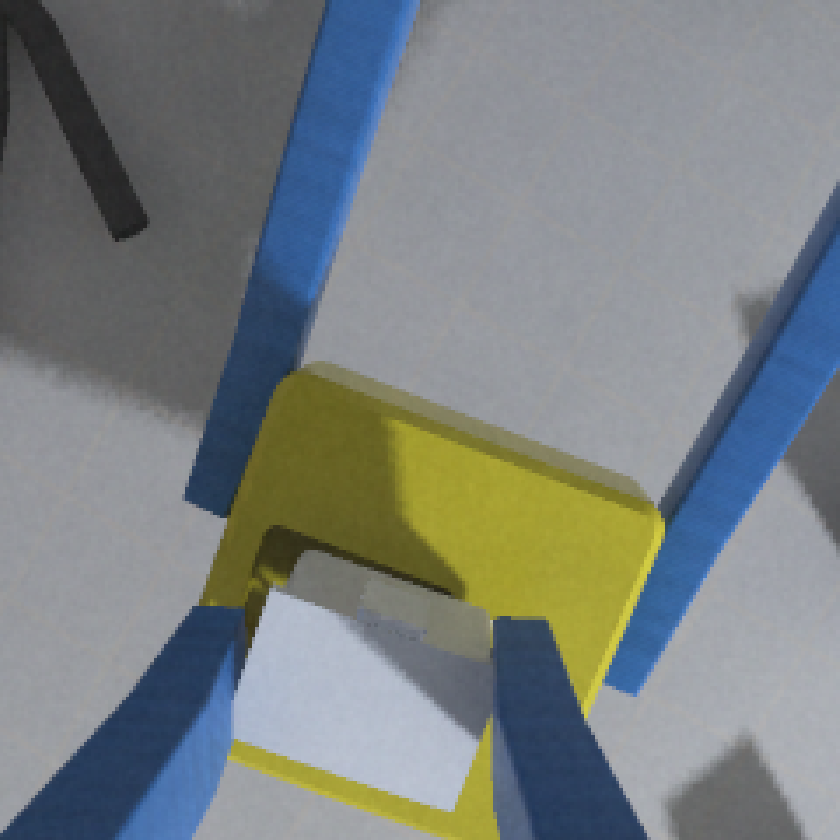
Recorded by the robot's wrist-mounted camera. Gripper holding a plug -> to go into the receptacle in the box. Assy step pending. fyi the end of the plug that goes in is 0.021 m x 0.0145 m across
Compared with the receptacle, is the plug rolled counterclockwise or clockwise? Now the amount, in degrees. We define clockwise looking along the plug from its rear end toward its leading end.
counterclockwise, 1 degree
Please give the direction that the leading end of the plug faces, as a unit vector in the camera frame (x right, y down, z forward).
[-0.01, -0.12, 0.99]
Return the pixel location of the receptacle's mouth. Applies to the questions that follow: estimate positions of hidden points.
[340, 620]
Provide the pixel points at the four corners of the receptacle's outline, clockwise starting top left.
[269, 520], [459, 593], [410, 716], [224, 646]
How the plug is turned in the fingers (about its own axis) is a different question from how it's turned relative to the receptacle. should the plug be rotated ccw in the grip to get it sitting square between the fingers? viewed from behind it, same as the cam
yes
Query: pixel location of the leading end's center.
[377, 640]
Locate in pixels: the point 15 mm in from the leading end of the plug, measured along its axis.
[366, 688]
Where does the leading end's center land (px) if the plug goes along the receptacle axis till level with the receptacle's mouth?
[378, 634]
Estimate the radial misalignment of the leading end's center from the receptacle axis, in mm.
4.4 mm
